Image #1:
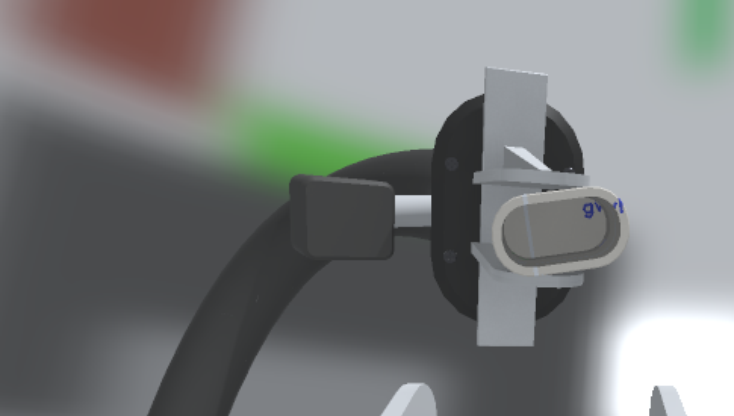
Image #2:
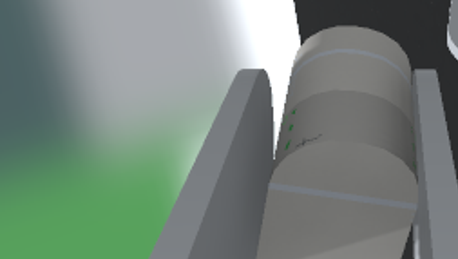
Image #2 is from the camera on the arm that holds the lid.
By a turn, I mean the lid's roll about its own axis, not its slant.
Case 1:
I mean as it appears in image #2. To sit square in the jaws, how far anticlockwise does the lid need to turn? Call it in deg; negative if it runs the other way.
11
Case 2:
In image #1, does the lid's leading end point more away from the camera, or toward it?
toward
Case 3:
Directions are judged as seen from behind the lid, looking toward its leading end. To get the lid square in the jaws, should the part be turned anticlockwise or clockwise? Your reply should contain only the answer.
anticlockwise
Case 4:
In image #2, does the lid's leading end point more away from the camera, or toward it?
away
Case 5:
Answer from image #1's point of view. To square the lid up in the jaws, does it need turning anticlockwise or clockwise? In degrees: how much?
11 deg clockwise
